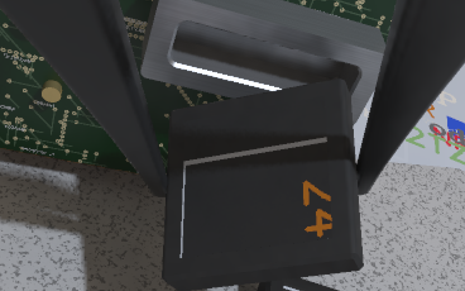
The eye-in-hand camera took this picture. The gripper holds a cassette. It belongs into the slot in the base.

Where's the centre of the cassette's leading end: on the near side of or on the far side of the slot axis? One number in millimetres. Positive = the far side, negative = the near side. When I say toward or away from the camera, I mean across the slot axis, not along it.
7.3
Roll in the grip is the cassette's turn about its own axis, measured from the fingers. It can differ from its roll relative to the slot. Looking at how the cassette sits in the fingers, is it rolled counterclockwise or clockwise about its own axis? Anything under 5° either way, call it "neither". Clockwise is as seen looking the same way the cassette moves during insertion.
counterclockwise
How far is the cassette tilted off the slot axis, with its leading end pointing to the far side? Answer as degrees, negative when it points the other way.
-18
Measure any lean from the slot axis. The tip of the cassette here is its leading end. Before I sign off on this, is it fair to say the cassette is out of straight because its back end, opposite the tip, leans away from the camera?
Yes
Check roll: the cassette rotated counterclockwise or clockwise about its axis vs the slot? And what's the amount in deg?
counterclockwise, 38°
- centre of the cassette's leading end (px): (259, 103)
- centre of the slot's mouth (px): (267, 66)
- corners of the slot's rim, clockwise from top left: (180, 21), (362, 69), (343, 105), (168, 62)
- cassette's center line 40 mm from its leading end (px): (261, 246)
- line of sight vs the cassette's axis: 56°
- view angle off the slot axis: 35°
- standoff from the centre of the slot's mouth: 5.0 mm
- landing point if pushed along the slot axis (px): (257, 91)
